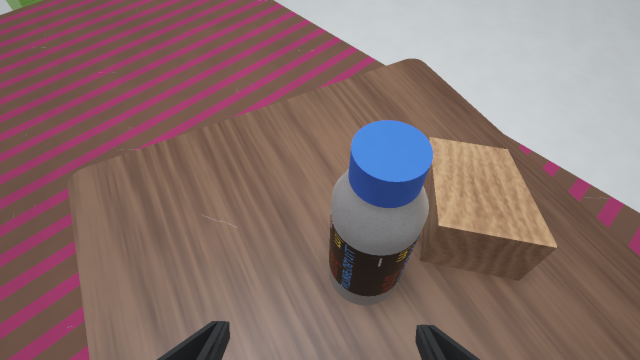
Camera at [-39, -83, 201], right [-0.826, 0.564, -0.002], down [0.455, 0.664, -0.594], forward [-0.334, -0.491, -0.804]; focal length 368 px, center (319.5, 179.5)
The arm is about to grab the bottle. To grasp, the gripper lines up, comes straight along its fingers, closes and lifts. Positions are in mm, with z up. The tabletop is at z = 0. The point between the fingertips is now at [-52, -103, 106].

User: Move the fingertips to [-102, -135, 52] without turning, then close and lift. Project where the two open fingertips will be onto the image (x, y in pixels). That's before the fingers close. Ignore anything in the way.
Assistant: [321, 234] and [423, 236]

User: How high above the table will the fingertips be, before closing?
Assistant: 52 mm

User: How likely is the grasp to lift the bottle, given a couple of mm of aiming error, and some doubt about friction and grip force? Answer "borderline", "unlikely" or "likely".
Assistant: likely
